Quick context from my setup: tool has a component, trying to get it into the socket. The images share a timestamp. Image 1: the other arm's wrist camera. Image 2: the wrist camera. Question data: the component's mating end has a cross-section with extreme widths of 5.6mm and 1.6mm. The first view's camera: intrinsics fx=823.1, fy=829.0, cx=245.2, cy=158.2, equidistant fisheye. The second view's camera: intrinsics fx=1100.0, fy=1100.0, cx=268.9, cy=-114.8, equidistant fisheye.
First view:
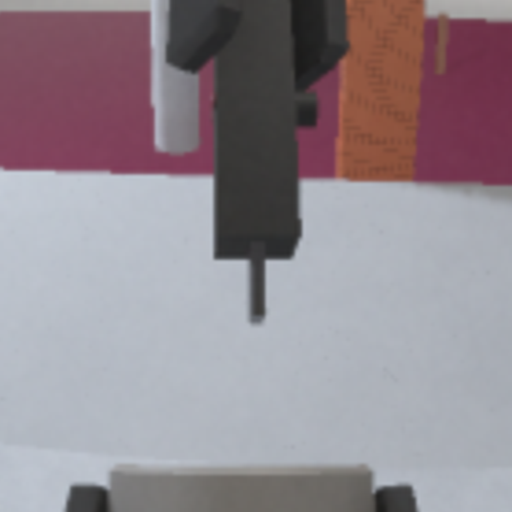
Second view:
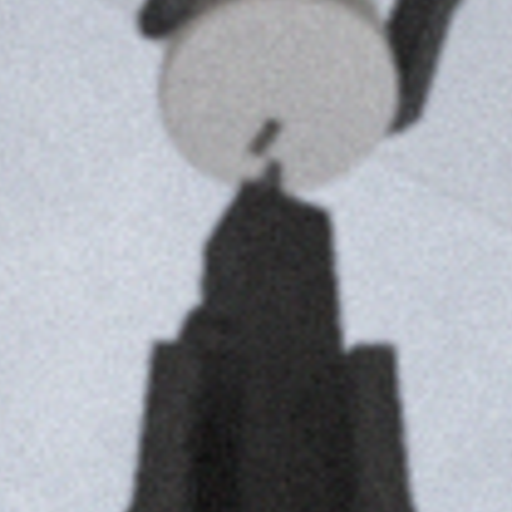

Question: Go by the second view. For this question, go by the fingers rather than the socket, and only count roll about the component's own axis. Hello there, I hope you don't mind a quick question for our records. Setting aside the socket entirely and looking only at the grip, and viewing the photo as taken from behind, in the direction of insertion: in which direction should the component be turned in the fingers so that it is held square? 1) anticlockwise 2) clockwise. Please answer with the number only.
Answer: 1

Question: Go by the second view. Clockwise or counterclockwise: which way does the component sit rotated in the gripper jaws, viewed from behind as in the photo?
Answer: Clockwise

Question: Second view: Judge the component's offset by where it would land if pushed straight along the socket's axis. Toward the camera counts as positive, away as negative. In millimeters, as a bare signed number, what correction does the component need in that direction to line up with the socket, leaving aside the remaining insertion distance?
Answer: -6.1

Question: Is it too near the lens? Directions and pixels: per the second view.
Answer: Yes

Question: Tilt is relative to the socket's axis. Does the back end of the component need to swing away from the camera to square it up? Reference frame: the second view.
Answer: No

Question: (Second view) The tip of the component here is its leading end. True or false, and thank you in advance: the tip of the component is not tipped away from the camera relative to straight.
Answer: True

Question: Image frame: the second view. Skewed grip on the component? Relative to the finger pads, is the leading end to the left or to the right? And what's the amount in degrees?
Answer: left, 1 degree

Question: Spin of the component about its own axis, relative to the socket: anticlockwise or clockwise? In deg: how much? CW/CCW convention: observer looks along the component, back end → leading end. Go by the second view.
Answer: Hard to tell from this view: somewhere between 3 degrees clockwise and 30 degrees anticlockwise. A closer look or another angle would help.

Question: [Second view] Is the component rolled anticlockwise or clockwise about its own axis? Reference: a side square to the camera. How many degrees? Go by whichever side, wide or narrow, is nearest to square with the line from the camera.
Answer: Unclear from this view: somewhere between 50 degrees clockwise and 18 degrees clockwise. A closer look or another angle would help.

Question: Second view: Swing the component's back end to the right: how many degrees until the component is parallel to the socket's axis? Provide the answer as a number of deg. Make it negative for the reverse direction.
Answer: 0
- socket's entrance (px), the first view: [231, 466]
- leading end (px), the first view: [257, 319]
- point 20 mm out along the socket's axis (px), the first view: [231, 307]
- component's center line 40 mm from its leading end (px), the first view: [250, 32]
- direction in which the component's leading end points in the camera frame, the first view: [0.02, 0.92, -0.40]
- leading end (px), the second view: [265, 176]
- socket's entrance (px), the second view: [265, 137]
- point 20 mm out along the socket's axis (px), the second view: [267, 232]
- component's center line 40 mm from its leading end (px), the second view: [271, 457]
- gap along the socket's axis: 17.5 mm
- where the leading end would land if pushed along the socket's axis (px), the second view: [263, 97]
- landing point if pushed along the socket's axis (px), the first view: [257, 466]

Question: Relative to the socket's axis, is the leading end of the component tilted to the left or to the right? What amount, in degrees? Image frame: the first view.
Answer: right, 1 degree
